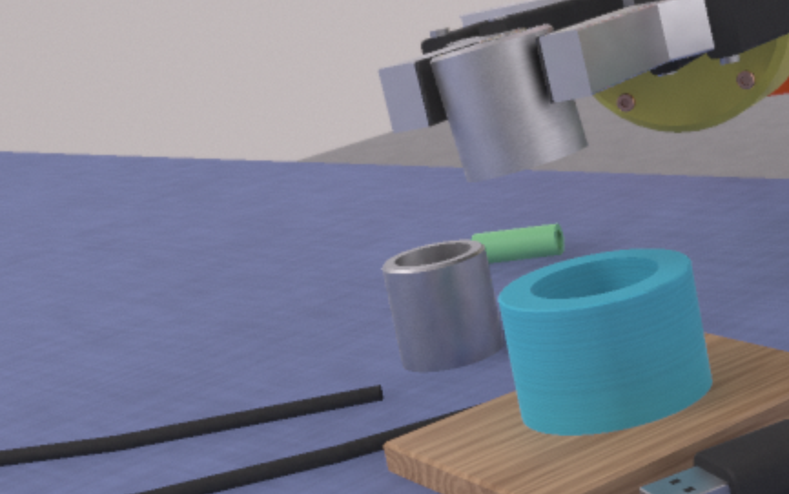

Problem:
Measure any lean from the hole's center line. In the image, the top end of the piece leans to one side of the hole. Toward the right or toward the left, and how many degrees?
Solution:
Toward the left, 6.2°
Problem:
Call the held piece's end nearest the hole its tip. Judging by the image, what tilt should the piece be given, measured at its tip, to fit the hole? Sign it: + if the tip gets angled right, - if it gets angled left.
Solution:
-6.2°
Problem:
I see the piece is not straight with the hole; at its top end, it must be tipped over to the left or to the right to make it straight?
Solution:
It must be tipped to the right.
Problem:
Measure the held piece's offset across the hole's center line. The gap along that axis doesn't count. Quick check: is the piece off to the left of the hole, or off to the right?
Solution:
It's off to the left.
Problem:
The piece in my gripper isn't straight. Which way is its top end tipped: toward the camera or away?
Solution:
Away from the camera.
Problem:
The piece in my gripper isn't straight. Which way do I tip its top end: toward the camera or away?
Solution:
Toward the camera.
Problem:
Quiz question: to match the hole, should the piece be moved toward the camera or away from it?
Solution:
Toward it
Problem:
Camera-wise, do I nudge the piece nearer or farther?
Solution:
nearer
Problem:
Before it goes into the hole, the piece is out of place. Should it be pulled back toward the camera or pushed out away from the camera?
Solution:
Pulled back
